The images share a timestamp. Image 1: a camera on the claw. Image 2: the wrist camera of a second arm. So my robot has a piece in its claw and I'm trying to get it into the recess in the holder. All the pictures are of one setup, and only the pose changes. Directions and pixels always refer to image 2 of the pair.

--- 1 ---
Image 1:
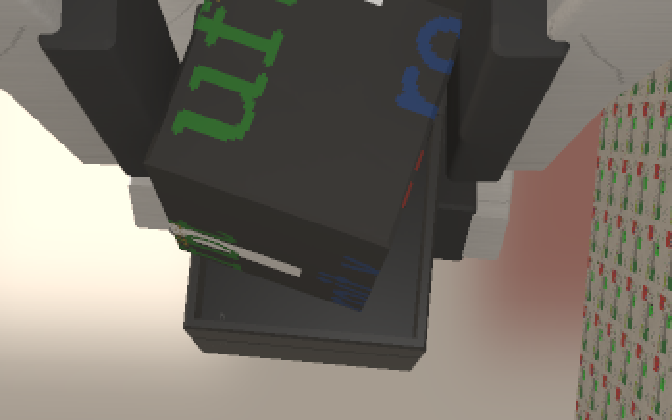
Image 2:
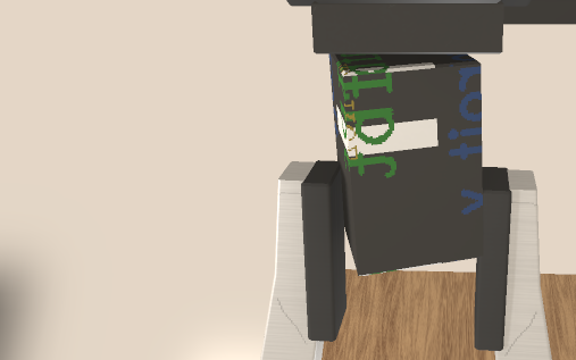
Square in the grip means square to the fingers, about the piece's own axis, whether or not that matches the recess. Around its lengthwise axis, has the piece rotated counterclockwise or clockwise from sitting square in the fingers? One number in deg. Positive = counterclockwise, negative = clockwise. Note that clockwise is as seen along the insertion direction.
-18
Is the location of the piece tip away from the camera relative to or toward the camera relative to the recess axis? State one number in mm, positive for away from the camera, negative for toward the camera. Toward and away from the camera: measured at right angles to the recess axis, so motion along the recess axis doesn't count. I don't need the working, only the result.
-3
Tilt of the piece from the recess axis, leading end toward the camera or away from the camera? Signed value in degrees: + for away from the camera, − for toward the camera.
0
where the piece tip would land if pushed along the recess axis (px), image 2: (399, 39)
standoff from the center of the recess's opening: 3 mm

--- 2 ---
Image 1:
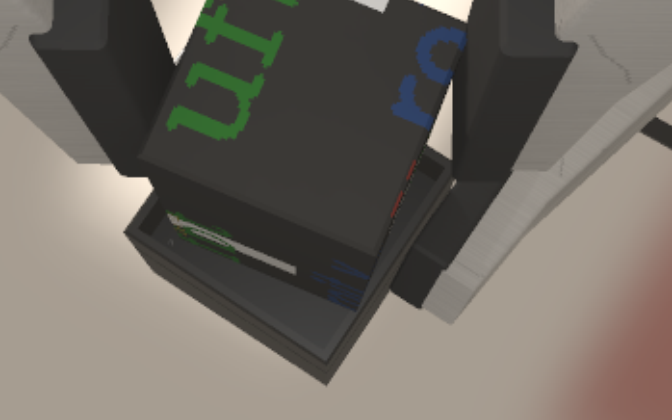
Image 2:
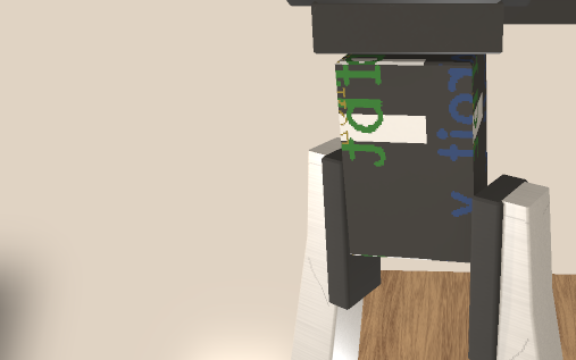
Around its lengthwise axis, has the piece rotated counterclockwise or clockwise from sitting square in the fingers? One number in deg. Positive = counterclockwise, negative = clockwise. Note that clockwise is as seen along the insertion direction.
-22
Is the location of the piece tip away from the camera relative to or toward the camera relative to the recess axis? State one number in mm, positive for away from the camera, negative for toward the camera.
-1
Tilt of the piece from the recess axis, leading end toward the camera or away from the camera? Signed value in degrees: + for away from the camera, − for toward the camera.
-1
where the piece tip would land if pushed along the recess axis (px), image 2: (415, 38)
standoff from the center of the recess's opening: 2 mm

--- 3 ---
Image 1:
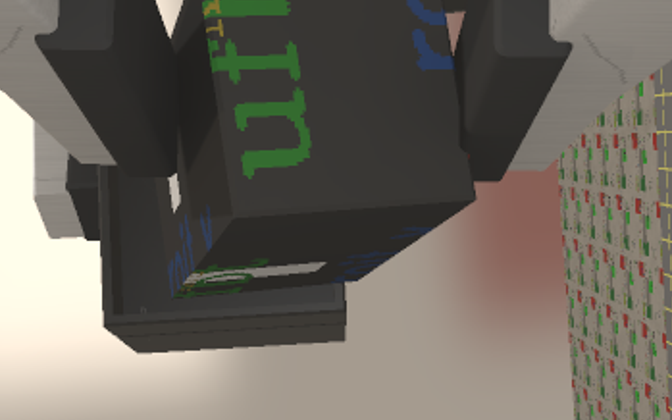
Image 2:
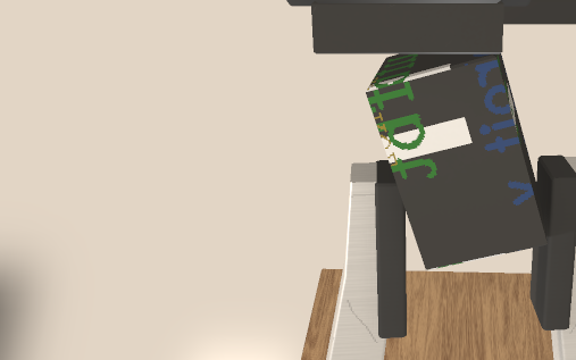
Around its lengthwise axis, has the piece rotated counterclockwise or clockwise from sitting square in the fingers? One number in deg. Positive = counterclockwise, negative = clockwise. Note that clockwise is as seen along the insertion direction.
10
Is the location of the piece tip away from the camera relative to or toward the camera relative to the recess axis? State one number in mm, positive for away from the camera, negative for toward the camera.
1
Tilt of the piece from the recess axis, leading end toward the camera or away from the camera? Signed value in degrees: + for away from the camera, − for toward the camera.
0
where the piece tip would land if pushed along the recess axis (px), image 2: (434, 35)
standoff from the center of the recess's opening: 4 mm

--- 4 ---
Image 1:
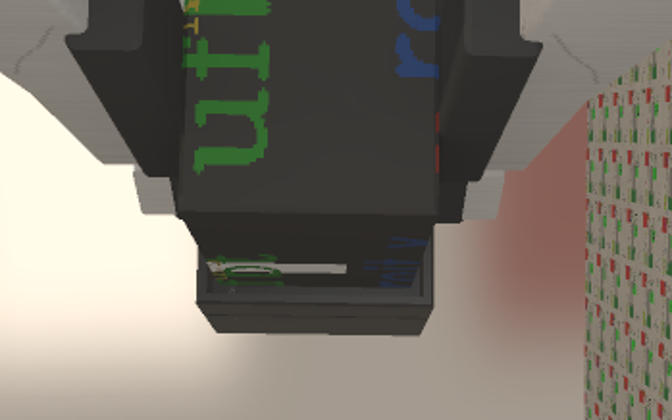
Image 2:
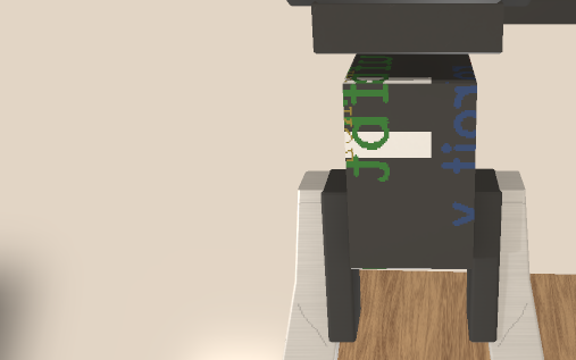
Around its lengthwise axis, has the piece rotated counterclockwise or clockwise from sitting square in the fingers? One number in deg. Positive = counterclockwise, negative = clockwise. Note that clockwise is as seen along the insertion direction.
0
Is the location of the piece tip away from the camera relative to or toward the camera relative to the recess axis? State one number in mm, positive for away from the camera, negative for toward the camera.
3
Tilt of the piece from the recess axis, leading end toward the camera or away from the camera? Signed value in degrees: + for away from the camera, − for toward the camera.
-1
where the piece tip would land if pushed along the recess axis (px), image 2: (410, 34)
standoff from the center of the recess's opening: 6 mm
